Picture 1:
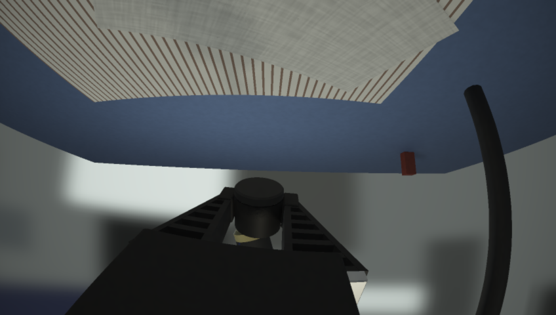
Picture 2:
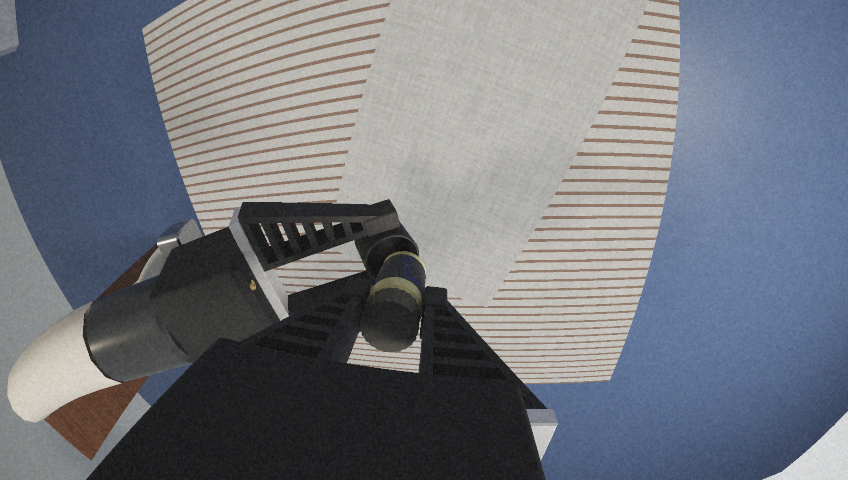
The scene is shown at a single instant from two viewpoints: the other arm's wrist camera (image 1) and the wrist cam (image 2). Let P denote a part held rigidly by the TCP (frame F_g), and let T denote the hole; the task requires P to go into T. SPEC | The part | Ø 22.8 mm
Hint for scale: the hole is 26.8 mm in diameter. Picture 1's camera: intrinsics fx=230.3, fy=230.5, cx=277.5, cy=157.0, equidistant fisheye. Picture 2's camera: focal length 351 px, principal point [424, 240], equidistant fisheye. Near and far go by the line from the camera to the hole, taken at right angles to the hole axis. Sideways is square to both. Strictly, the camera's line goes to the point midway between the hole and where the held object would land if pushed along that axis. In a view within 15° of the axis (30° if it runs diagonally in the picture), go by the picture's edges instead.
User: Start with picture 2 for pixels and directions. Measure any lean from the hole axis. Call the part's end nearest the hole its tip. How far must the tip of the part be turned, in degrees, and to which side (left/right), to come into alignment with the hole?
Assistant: 16 degrees, left
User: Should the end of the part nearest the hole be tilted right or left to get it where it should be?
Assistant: left
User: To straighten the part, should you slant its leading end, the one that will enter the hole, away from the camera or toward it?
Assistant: toward
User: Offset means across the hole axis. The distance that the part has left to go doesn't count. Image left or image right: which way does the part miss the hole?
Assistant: Image right
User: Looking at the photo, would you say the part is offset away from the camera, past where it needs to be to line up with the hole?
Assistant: Yes
